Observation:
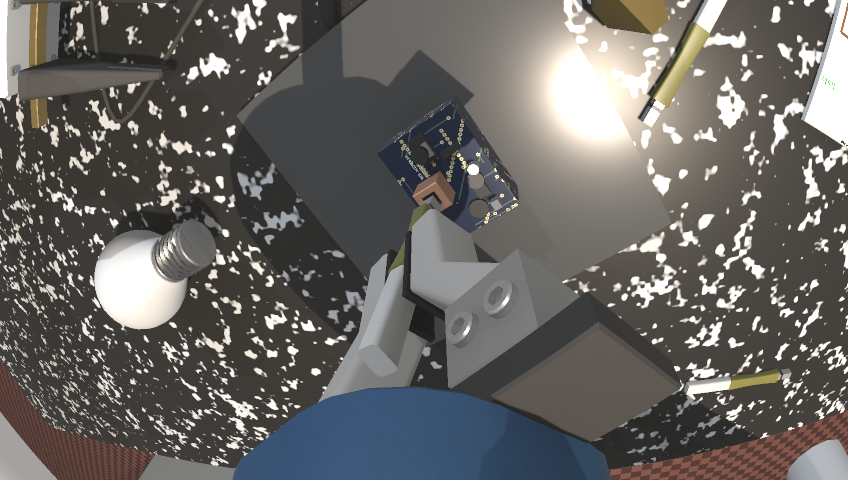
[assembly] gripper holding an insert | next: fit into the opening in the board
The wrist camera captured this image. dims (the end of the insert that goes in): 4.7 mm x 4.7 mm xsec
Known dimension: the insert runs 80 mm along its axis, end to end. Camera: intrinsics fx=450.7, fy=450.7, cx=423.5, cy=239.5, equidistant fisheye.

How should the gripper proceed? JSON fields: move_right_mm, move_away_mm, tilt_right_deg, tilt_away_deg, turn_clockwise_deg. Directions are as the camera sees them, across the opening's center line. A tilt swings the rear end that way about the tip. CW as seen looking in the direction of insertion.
{"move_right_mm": -0.1, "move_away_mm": -0.1, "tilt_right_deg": 0, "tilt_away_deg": 0, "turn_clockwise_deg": 0}
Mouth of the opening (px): [432, 200]
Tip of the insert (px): [431, 203]
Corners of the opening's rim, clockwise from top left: [422, 198], [433, 191], [442, 202], [430, 209]
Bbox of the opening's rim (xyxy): [422, 191, 442, 209]
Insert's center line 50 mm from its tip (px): [405, 279]
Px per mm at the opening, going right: 2.8
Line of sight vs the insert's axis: 24°
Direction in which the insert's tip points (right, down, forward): [0.15, -0.45, 0.88]
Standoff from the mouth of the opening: 2.3 mm
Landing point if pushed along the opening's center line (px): [432, 201]
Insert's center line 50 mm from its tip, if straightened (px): [404, 279]
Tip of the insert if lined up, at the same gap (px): [431, 203]
